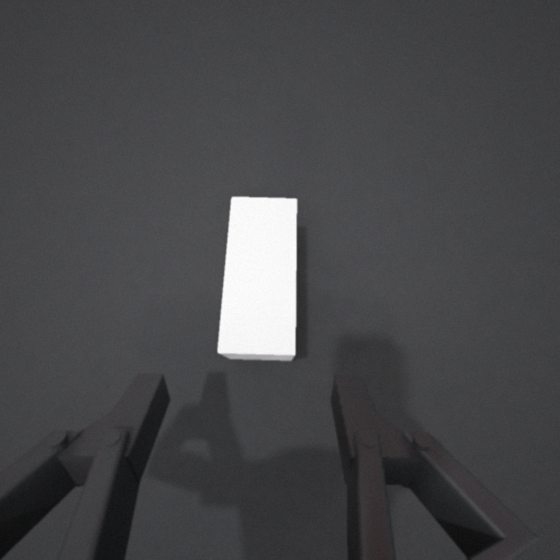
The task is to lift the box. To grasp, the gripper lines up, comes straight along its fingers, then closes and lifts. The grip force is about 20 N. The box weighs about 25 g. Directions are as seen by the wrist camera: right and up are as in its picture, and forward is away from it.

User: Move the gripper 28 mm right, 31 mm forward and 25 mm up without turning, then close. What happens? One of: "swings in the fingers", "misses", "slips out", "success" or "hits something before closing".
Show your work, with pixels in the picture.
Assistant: Open fingertips: (250, 311) and (379, 312)
Their height above the table: 32 mm
Way in: a finger hits the box at (229, 345).
Answer: hits something before closing

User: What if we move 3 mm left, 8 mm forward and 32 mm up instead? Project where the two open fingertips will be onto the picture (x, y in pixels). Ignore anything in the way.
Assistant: (166, 299) and (321, 301)

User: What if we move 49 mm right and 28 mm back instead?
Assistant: (307, 424) and (528, 425)
